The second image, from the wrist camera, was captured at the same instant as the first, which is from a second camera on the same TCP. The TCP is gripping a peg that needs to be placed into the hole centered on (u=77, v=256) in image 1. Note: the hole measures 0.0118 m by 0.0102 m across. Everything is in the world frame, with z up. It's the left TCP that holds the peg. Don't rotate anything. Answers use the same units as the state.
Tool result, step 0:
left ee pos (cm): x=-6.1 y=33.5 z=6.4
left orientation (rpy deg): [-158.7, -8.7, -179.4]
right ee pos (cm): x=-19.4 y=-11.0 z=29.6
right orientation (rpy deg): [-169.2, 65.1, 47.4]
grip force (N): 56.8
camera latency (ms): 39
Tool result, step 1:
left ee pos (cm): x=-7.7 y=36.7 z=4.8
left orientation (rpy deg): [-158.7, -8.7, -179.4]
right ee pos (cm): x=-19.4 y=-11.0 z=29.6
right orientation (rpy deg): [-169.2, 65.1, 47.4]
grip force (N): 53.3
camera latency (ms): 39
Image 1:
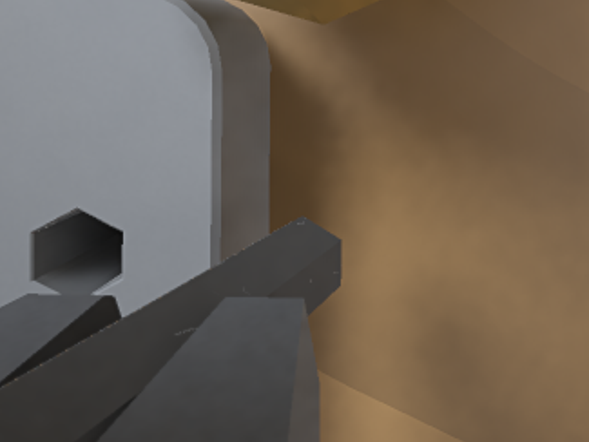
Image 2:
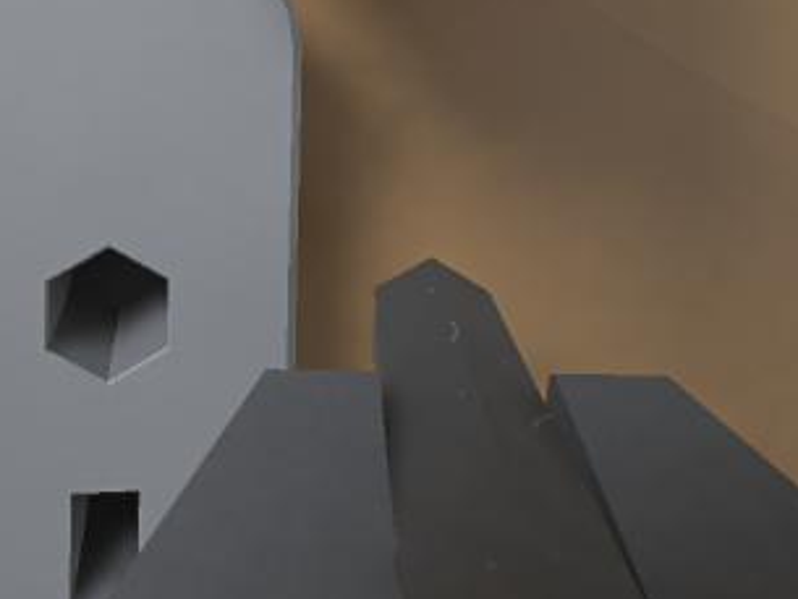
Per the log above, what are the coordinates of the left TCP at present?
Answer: x=-7.7 y=36.7 z=4.8

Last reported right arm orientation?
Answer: [-169.2, 65.1, 47.4]

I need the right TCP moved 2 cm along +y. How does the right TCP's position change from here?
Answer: x=0.0 y=2.0 z=0.0

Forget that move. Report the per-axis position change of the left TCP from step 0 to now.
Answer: x=-1.6 y=3.2 z=-1.6
